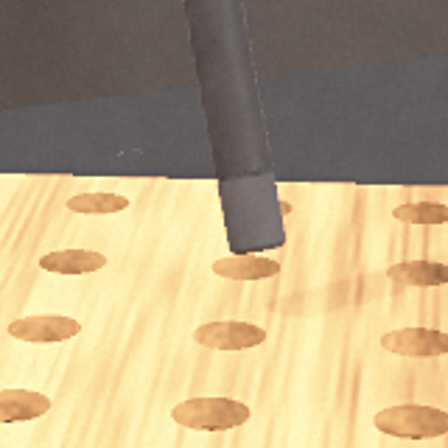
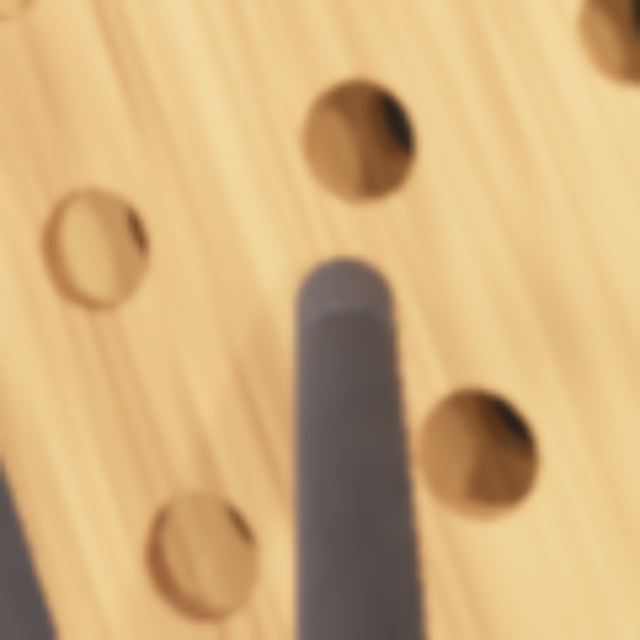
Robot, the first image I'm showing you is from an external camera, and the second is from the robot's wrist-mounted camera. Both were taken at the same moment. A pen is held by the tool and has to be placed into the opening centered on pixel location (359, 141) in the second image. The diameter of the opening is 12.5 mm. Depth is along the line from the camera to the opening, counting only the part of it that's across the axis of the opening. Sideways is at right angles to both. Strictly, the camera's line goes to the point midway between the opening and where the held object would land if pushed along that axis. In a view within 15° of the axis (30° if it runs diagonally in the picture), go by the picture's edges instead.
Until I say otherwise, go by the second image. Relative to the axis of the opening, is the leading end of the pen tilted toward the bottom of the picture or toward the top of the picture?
Up
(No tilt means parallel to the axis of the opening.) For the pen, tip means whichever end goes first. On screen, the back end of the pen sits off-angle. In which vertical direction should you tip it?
Up
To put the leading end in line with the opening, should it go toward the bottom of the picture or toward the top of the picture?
Up
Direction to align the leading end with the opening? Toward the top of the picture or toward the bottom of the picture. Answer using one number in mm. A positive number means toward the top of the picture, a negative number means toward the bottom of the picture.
12.8
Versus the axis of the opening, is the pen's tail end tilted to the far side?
No
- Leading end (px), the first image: (258, 251)
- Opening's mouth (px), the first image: (229, 335)
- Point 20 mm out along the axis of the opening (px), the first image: (229, 222)
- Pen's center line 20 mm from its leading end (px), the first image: (237, 135)
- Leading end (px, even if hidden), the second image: (344, 302)
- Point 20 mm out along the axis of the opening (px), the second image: (297, 168)
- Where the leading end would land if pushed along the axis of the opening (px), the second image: (375, 283)
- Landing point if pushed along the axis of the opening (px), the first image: (258, 306)
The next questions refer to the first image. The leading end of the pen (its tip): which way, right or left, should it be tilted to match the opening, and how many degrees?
Left, 11°
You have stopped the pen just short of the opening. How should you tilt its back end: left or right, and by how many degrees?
Right, 11°
